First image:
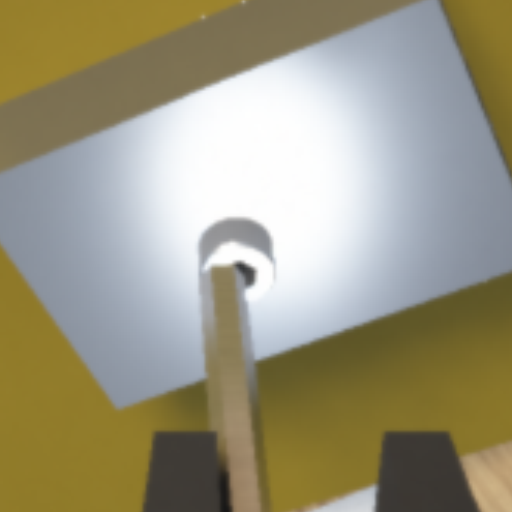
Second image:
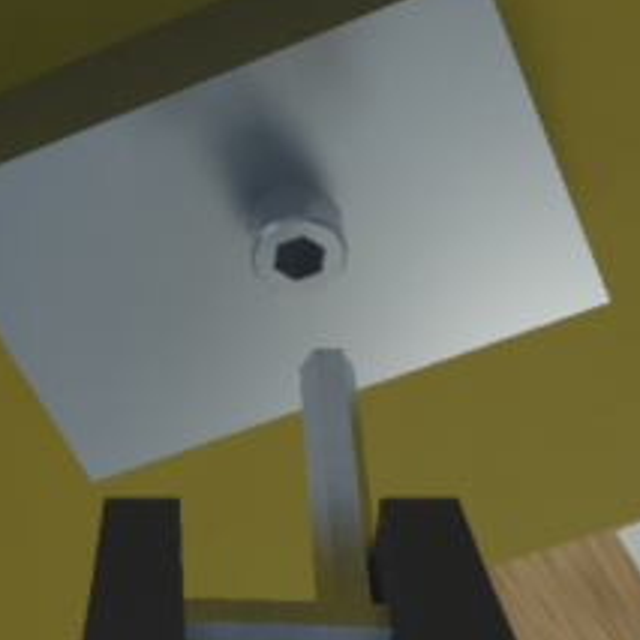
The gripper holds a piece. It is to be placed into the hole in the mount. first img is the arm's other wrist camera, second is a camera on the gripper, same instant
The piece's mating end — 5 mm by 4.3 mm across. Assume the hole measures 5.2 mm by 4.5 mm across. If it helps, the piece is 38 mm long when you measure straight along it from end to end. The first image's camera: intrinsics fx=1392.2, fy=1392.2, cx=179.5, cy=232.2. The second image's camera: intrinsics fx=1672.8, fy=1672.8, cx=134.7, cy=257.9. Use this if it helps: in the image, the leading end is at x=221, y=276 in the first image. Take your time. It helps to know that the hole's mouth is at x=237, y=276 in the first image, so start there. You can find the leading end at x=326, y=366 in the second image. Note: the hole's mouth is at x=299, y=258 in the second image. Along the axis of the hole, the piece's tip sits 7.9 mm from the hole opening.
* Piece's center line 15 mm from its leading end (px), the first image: x=231, y=382
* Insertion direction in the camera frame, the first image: [-0.01, -0.61, 0.79]
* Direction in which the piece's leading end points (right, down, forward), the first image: [-0.05, -0.67, 0.74]
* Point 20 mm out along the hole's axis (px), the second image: x=316, y=395
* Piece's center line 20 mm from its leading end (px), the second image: x=340, y=504
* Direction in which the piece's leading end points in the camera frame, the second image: [0.05, -0.50, 0.87]
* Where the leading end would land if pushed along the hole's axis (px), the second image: x=319, y=315
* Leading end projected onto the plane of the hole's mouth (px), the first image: x=218, y=231

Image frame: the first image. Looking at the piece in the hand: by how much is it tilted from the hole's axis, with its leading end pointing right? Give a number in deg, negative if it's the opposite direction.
-2

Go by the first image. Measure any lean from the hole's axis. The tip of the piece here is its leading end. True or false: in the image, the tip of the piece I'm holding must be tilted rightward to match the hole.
True

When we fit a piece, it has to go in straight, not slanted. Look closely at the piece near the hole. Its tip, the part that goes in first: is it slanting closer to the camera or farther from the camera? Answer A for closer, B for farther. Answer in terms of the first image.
A

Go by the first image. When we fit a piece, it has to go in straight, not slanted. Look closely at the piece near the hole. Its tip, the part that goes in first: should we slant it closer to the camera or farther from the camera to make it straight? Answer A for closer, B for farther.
B

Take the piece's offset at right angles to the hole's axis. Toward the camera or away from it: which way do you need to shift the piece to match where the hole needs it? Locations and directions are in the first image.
Away

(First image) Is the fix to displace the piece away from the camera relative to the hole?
Yes

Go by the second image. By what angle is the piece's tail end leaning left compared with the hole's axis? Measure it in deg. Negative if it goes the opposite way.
1
